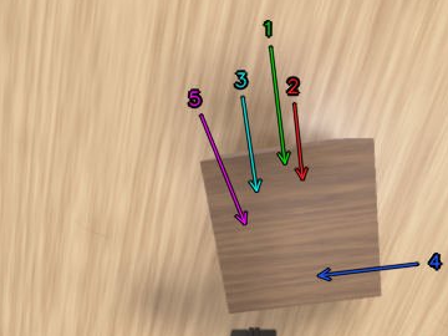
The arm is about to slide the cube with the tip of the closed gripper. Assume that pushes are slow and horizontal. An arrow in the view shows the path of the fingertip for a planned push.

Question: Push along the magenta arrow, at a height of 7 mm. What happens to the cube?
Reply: It slides, and turns counterclockwise by about 40° (seen from above).
